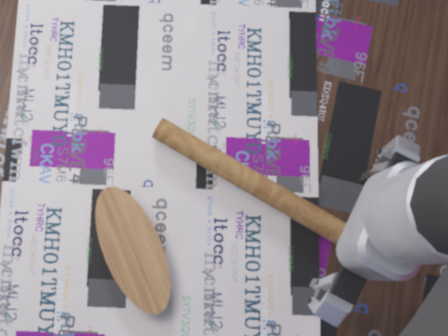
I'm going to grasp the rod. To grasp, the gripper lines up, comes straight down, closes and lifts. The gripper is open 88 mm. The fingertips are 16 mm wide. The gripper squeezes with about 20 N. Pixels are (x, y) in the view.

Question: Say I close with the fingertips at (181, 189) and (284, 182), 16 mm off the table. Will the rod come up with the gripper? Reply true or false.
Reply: false
